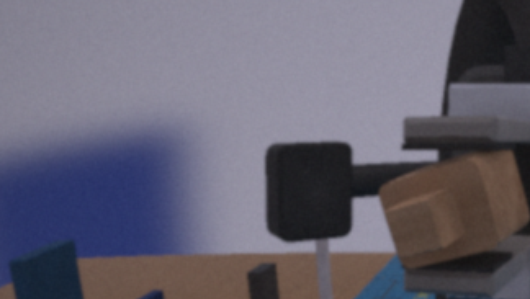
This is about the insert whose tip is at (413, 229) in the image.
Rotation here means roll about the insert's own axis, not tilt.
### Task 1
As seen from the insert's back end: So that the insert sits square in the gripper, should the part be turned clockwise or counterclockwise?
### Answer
Counterclockwise
